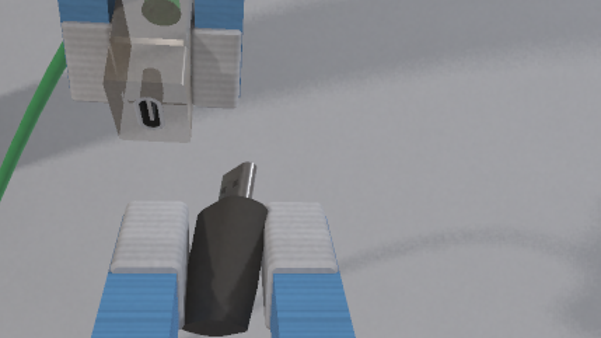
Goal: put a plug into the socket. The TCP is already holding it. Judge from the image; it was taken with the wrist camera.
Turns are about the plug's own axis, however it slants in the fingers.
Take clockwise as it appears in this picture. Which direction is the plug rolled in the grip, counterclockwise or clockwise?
Clockwise
